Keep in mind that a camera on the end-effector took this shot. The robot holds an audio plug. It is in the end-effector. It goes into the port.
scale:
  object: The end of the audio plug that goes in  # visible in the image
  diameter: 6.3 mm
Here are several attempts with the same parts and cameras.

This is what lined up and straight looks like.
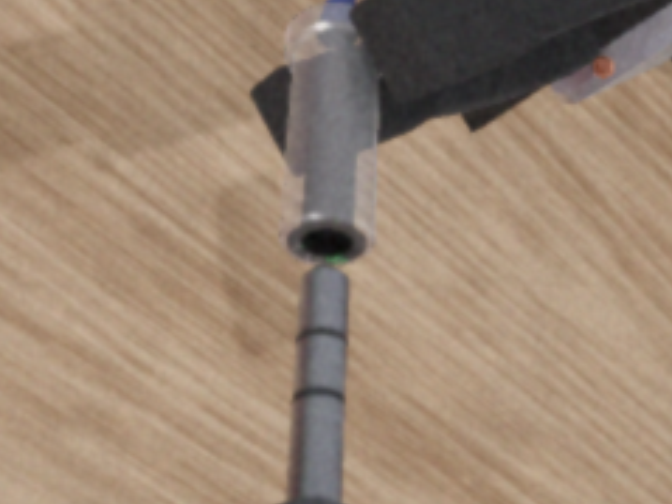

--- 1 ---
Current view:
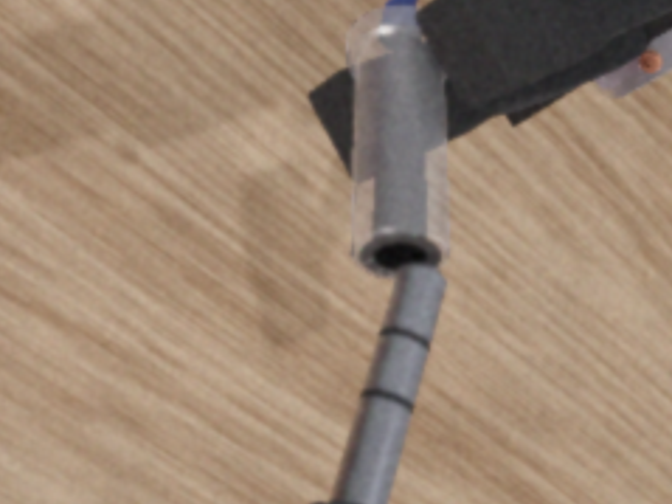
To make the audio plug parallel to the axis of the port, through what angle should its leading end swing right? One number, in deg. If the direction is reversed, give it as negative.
-15.7
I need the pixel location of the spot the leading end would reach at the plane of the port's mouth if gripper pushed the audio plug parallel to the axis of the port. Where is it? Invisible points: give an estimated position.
(424, 252)

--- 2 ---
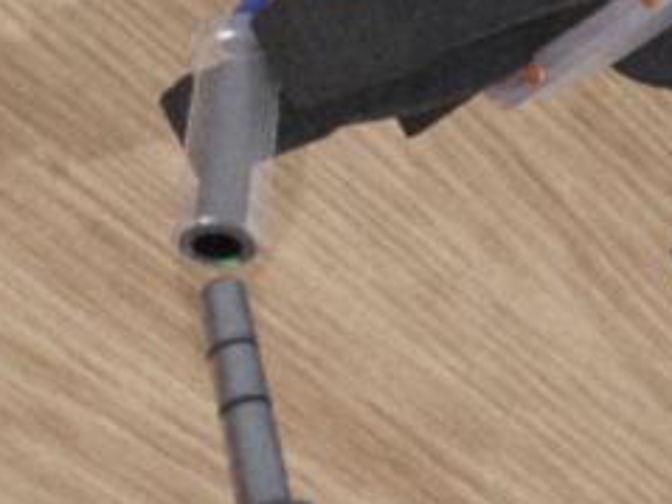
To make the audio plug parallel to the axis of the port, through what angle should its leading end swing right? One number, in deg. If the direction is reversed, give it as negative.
+15.9
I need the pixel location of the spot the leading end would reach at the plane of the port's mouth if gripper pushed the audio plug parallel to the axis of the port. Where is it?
(226, 230)

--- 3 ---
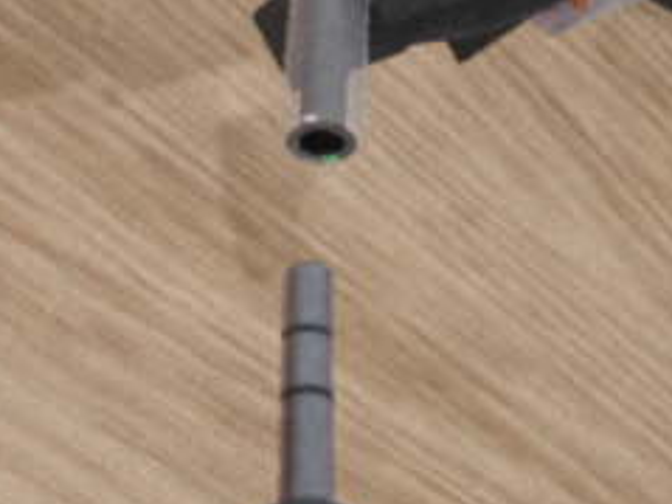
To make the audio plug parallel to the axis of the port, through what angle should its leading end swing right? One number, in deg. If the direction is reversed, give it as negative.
+2.7
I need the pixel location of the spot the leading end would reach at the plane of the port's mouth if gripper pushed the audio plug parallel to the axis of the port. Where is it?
(317, 101)

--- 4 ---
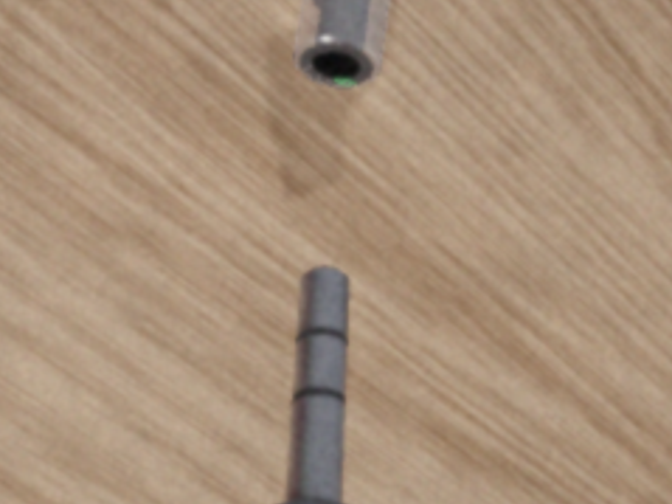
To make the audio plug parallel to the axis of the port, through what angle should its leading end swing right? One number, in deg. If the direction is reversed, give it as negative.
+4.6
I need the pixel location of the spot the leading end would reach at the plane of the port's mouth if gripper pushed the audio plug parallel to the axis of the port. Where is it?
(353, 80)

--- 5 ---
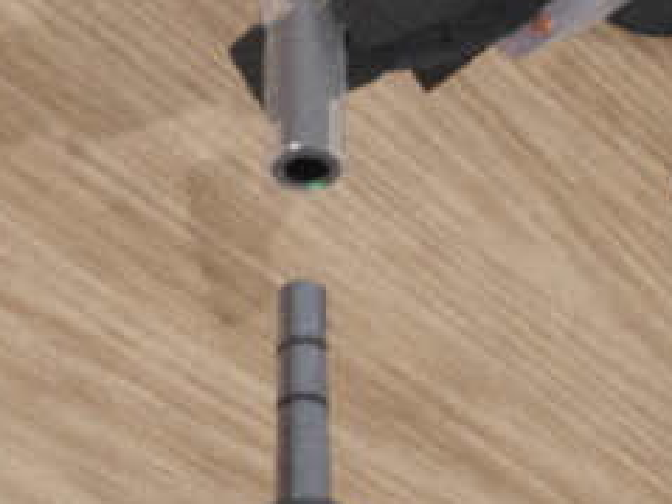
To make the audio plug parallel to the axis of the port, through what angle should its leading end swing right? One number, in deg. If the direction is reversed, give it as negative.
-0.1
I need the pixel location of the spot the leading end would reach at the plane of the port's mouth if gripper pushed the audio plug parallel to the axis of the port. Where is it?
(300, 131)
